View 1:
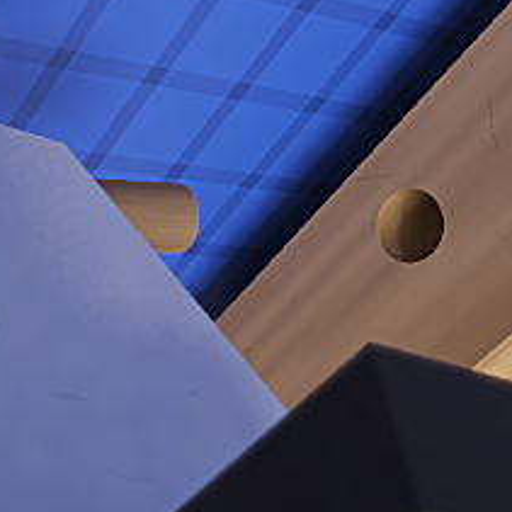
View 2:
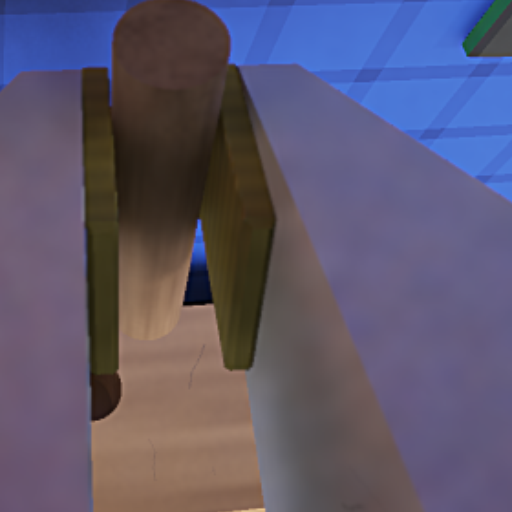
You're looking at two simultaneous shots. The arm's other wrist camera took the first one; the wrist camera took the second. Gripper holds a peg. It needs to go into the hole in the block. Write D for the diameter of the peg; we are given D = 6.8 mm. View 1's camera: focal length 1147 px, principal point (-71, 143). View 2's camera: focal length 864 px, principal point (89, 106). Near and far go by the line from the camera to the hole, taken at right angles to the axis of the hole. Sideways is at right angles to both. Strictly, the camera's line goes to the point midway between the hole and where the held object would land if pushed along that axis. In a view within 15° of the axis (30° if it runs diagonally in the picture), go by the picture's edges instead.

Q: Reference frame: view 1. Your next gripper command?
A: Tilt the peg's rear end 4 degrees up in the image and 7 degrees closer to the camera, pivoting on its leading end. Shift the peg 2.3 mm up in the image and 2.7 mm farther from the camera. Then guide it straight in.
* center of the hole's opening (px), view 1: (409, 225)
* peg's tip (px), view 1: (176, 218)
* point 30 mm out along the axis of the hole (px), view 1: (232, 201)
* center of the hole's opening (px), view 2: (89, 387)
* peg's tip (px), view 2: (145, 305)
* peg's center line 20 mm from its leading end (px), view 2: (155, 200)
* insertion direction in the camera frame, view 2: [-0.12, 0.55, 0.83]
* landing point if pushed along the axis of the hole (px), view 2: (93, 414)
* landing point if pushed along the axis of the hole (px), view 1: (427, 247)
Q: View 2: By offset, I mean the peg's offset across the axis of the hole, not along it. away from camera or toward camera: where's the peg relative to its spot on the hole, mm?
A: toward camera, 3.0 mm
